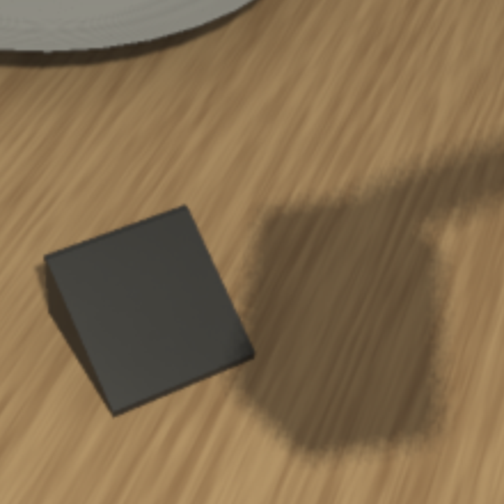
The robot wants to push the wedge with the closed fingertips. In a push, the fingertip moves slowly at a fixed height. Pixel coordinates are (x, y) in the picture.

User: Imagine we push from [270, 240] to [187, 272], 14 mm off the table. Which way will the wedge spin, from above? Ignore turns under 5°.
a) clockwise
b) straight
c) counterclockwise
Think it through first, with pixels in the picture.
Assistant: In the picture, it goes mostly left.
The center of mass is at [140, 303]. Projected to the push's height, it's at [141, 289].
The push's line passes through the center of mass.
Pushing left, through the center of mass, slides it with almost no turn.
Answer: b
